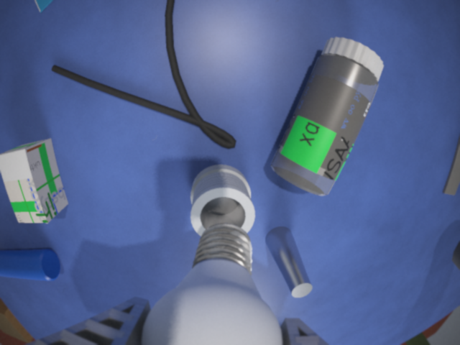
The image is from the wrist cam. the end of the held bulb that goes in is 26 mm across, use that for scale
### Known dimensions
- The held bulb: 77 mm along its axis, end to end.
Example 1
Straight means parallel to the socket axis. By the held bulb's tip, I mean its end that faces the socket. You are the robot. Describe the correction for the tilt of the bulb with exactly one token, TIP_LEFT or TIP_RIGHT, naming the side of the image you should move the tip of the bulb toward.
TIP_LEFT

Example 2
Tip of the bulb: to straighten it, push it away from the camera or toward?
Away

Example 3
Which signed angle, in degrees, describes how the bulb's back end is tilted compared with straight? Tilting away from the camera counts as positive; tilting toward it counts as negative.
+2°
